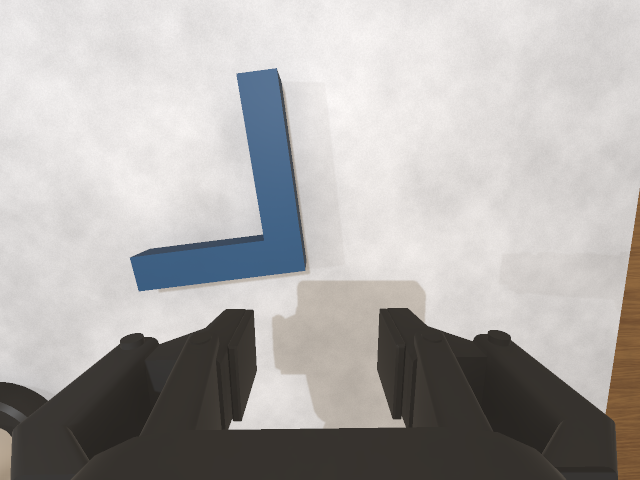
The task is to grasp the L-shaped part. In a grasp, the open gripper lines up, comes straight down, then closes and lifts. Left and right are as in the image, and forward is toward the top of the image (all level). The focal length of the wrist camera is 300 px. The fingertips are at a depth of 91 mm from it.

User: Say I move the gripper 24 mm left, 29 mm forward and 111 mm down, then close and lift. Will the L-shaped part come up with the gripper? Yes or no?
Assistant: Yes
